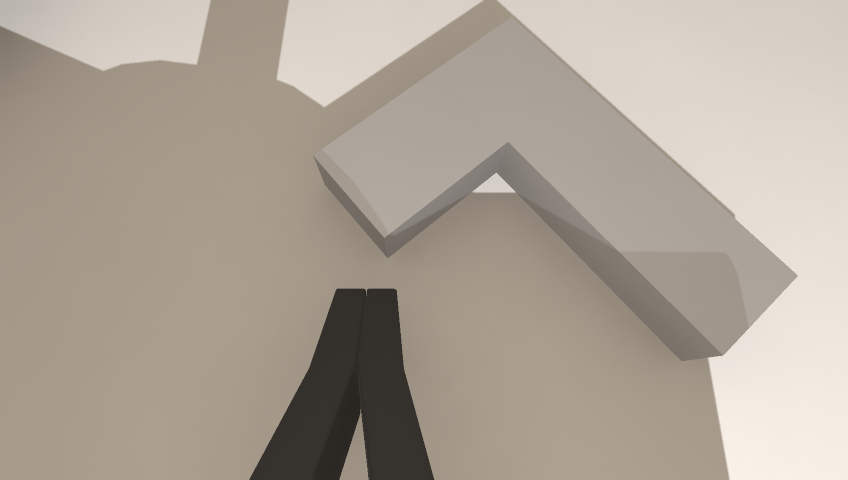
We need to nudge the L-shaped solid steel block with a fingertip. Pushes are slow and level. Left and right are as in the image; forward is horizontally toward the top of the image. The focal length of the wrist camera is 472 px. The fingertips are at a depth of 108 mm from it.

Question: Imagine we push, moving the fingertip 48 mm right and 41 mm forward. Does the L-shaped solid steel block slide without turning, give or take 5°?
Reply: Yes.

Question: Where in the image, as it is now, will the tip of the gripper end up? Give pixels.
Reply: [561, 157]

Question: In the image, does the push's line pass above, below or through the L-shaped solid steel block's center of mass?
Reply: Through it
